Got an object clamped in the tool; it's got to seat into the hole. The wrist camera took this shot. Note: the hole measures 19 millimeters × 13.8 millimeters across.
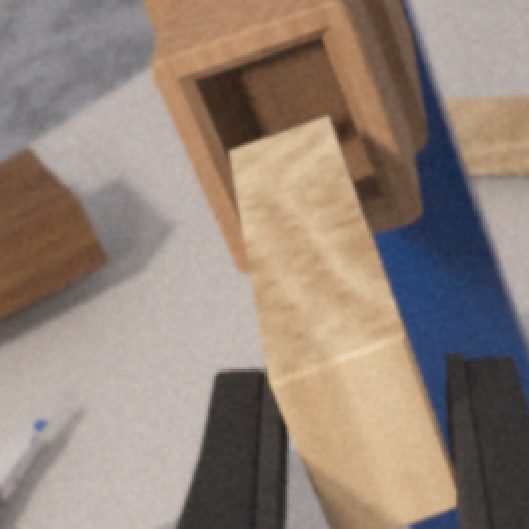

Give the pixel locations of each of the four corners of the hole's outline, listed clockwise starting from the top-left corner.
[193, 85], [322, 41], [383, 201], [260, 241]

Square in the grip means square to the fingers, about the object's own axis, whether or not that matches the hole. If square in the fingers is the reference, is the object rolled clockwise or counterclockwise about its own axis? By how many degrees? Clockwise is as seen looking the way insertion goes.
16 deg counterclockwise

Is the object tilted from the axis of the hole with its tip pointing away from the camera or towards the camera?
away

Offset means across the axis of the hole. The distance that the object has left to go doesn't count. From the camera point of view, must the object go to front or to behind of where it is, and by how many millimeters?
To front, 5 mm

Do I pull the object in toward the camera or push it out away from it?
Pull it in toward the camera, 5 mm.

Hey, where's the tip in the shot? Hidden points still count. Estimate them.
[304, 201]

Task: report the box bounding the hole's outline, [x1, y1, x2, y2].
[193, 41, 383, 241]

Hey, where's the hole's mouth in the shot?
[290, 144]

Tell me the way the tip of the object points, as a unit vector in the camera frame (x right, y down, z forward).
[-0.14, -0.41, 0.90]

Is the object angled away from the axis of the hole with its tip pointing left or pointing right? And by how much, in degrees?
5 deg left

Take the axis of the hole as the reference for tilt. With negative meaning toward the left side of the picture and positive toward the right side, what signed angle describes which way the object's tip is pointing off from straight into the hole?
-5°

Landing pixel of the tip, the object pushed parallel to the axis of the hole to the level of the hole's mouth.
[304, 184]

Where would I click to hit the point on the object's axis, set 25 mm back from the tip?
[331, 299]

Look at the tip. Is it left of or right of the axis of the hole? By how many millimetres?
1 mm right

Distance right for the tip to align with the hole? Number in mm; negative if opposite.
-1
